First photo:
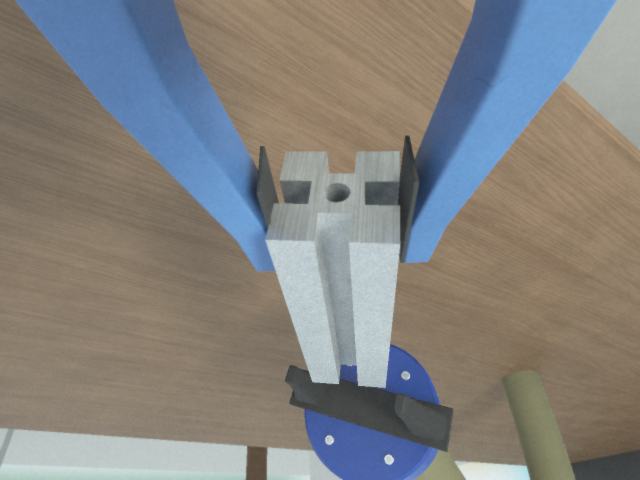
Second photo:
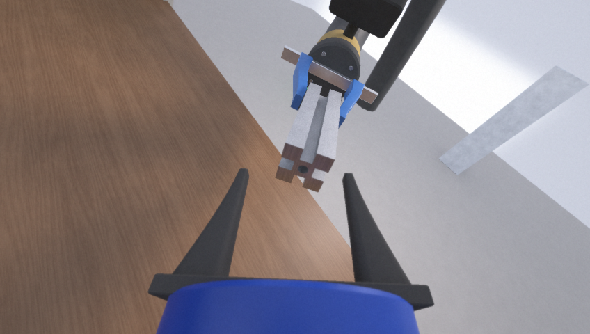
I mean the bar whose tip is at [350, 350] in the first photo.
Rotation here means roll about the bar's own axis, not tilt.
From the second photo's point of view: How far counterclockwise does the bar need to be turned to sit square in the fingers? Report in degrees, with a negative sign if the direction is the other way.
-7.3
